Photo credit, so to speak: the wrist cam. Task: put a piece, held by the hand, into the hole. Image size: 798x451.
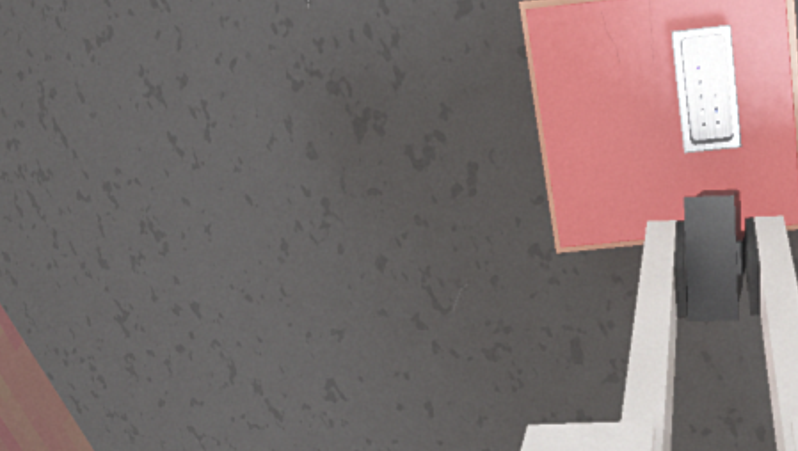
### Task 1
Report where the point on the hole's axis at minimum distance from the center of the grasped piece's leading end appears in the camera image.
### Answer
(707, 90)

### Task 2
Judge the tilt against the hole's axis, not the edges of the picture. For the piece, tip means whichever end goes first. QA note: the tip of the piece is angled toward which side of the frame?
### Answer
Right

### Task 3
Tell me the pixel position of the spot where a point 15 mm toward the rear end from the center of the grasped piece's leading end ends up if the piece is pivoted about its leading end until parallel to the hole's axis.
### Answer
(722, 254)

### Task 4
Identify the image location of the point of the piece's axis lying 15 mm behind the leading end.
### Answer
(716, 248)

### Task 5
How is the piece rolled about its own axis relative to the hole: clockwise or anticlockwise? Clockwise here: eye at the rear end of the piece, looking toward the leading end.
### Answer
clockwise

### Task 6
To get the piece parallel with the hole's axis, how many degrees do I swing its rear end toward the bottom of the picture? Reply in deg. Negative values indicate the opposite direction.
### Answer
5

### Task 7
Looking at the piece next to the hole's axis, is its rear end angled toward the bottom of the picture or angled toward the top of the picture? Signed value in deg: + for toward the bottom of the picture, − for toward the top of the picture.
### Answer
-5

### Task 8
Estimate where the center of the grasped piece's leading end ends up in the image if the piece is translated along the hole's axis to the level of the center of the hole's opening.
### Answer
(721, 238)

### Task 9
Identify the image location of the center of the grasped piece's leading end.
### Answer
(721, 239)

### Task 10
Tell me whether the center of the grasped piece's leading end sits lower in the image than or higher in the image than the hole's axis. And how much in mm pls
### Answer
lower, 30.7 mm

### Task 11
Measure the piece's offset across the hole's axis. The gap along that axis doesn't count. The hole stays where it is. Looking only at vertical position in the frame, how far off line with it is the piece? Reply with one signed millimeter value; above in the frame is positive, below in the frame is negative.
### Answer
-30.7 mm

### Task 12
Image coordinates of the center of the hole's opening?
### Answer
(707, 90)
